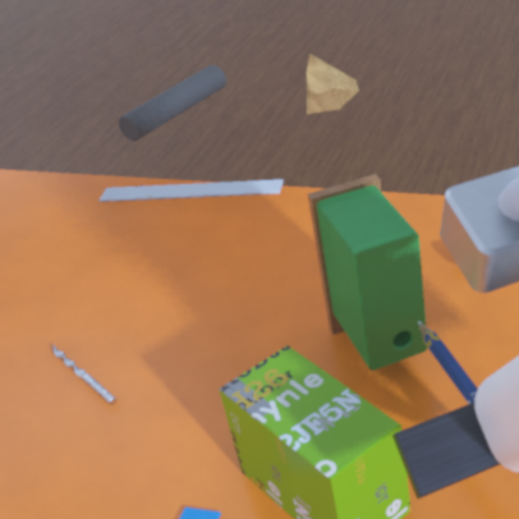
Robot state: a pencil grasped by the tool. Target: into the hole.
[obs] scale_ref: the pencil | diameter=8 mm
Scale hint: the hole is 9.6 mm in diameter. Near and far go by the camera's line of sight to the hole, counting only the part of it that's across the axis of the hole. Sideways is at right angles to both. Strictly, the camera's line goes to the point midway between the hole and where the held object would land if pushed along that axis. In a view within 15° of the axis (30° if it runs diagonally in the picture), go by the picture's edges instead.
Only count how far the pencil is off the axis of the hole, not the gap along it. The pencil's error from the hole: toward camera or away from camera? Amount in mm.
Toward camera, 7.7 mm.
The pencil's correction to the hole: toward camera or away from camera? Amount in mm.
Away from camera, 7.7 mm.
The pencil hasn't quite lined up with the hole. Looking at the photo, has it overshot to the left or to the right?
It has overshot to the right.
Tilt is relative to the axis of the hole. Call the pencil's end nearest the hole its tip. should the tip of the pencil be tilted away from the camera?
yes
